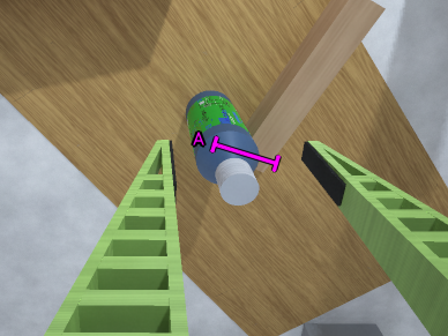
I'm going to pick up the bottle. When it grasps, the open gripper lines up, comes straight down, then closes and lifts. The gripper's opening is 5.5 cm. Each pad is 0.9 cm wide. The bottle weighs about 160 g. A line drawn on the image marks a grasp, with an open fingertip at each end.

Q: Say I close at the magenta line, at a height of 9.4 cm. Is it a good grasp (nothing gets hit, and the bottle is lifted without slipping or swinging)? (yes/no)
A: no
